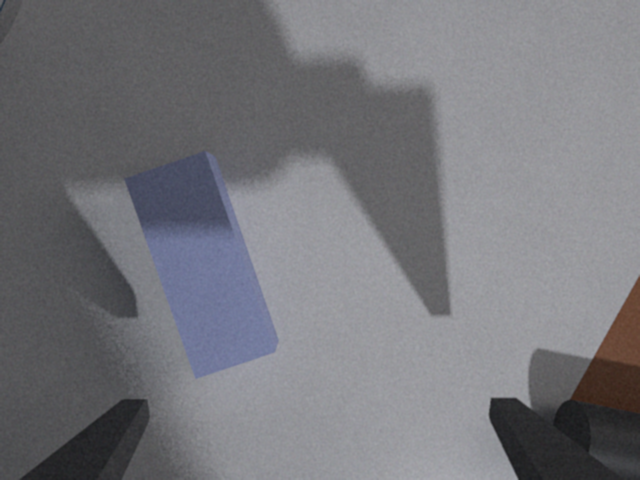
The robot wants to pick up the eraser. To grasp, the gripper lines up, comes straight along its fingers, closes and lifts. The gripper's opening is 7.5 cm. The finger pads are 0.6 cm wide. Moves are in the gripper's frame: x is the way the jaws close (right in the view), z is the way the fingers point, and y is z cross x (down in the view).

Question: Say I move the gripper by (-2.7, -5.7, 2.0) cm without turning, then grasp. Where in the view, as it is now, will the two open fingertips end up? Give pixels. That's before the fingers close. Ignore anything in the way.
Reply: (31, 136) and (366, 135)

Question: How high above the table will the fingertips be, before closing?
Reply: 1.4 cm

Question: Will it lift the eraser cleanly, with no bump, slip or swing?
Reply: No.
